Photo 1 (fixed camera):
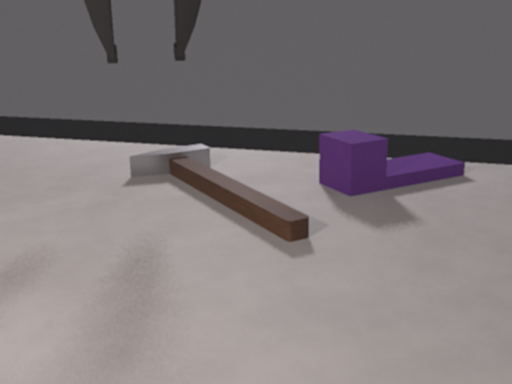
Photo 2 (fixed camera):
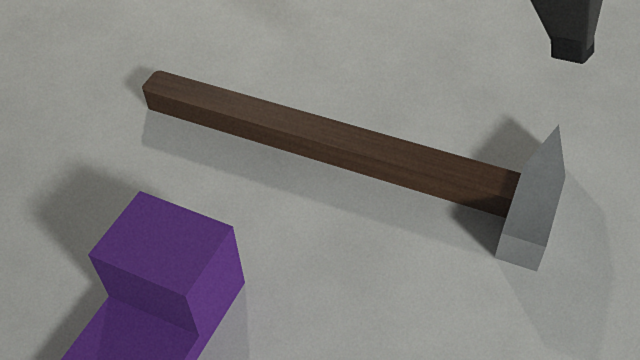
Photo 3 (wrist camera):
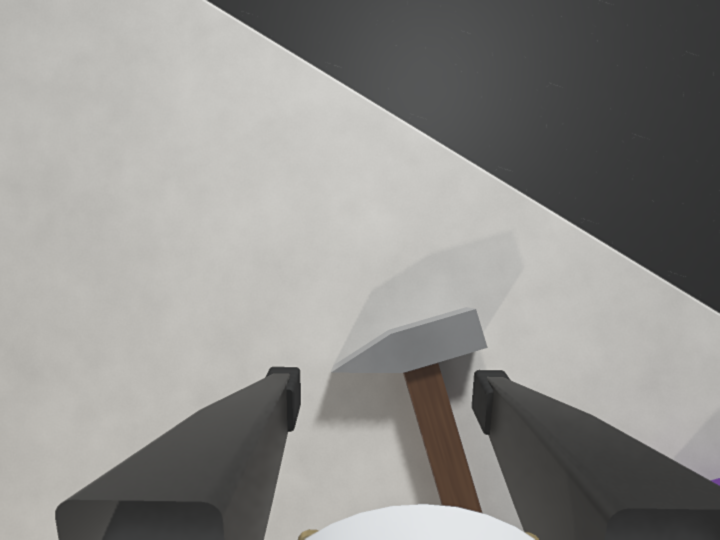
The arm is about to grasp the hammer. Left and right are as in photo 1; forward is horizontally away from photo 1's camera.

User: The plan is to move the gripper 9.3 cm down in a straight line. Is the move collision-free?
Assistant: Yes
